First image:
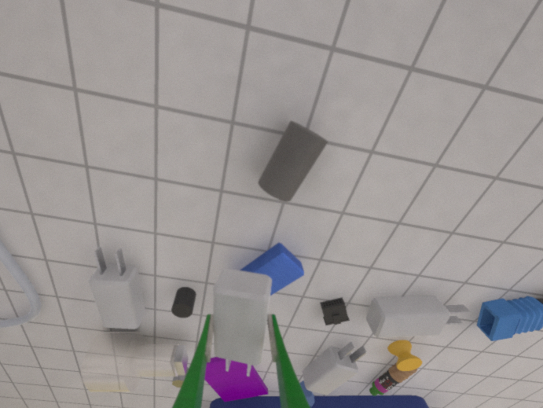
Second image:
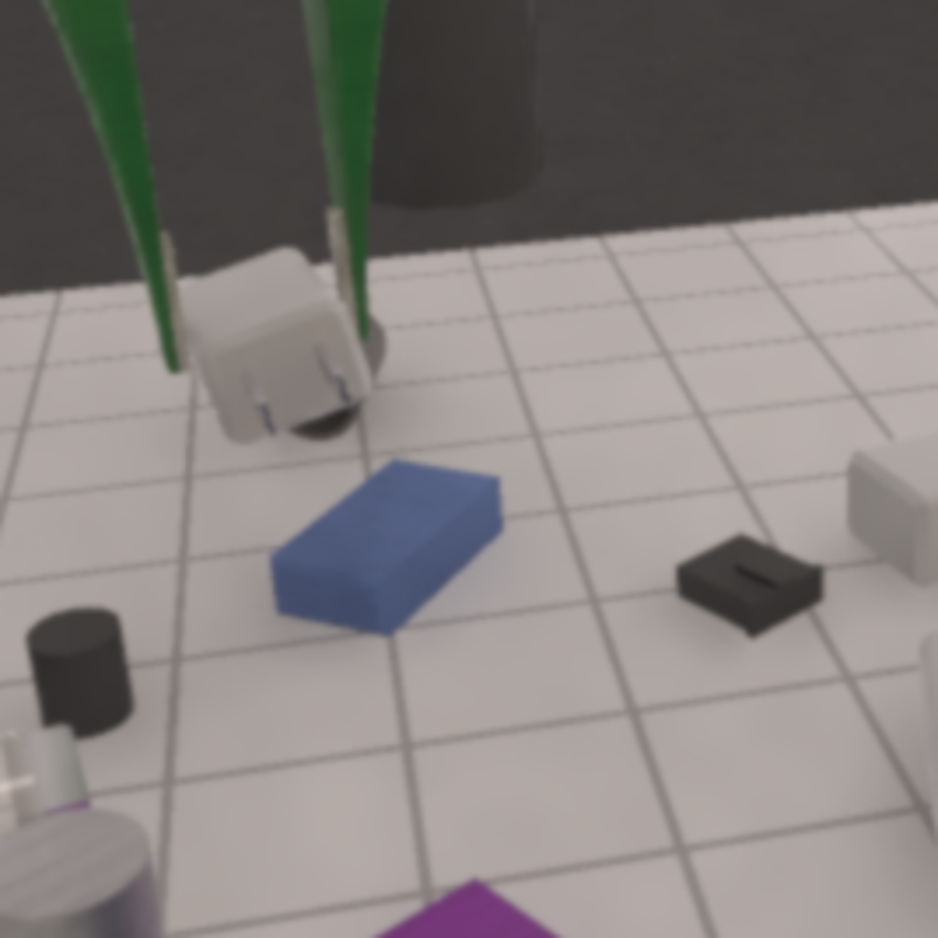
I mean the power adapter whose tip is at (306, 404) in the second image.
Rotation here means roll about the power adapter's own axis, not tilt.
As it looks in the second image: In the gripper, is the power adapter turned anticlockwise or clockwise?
Anticlockwise

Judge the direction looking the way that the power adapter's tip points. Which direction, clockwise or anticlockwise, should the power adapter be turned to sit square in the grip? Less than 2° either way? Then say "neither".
Anticlockwise

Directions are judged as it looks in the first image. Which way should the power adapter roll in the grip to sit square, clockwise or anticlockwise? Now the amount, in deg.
12° anticlockwise

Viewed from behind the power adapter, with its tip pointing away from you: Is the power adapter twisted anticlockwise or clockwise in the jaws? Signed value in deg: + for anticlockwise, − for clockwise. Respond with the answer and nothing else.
-12
